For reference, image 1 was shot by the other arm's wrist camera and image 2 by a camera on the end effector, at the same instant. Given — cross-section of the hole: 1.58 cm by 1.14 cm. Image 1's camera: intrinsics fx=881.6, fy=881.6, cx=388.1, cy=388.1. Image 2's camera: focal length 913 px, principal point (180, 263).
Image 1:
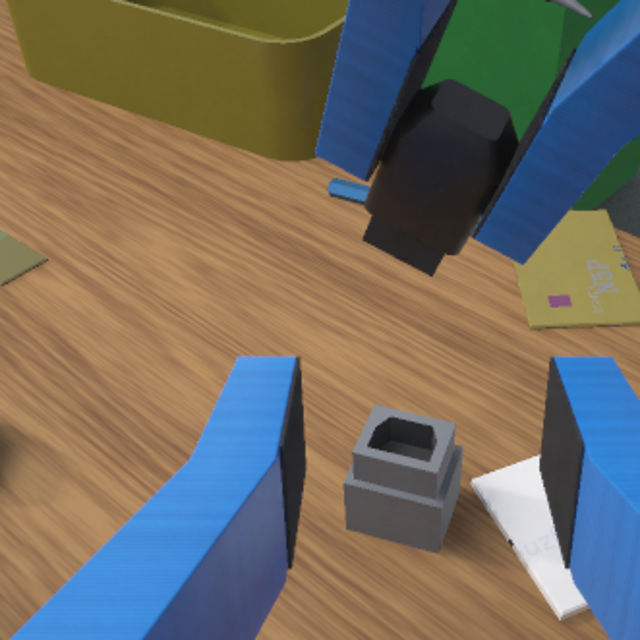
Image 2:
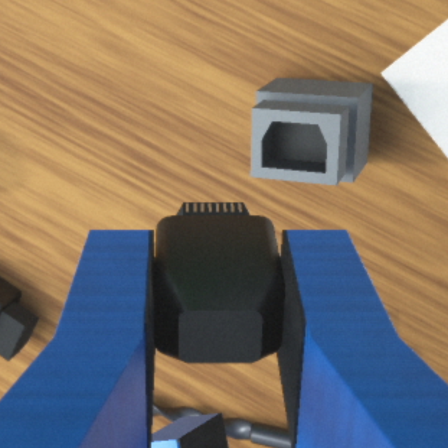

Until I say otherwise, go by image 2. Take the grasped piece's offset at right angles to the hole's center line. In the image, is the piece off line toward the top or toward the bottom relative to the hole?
Toward the bottom
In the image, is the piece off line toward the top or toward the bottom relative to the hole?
Toward the bottom
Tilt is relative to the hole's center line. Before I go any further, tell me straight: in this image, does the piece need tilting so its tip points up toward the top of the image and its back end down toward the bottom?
No
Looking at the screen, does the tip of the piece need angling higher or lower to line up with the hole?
Lower
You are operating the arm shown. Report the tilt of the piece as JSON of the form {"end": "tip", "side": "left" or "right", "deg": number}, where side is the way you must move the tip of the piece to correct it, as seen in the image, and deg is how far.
{"end": "tip", "side": "right", "deg": 20.8}
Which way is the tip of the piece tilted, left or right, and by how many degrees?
Left, 20.8 degrees
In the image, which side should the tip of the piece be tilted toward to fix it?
Right
